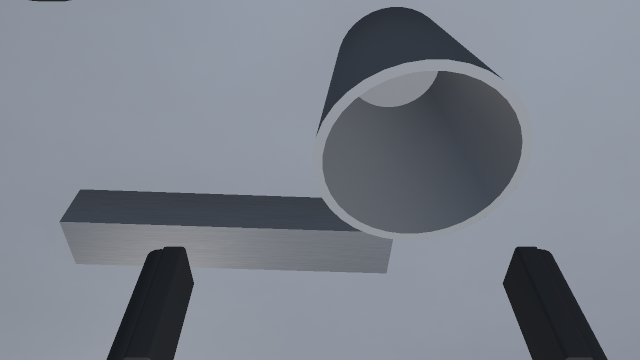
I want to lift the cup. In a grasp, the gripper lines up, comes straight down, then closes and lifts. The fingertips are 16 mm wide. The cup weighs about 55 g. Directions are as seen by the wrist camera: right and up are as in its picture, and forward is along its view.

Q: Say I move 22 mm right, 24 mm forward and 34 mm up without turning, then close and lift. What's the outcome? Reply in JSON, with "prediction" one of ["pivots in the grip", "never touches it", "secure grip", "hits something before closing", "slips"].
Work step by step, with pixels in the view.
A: Open fingertips: [262, 168] and [539, 168]
Their height above the table: 61 mm
Way in: clear.
The fingers overlap it by 21 mm from their tips.
Width at the pads: 69 mm
Once gripped, the pads press on it about 5° from head-on.
Weight: about 55 g
Center of mass: [402, 100], 19 mm horizontally from the middle of where it's gripped
The pads can hold that.
Answer: {"prediction": "secure grip"}

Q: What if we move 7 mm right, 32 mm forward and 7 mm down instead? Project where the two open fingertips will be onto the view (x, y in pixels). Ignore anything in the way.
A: [228, 267] and [493, 267]

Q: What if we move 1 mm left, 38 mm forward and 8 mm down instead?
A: [211, 269] and [469, 269]
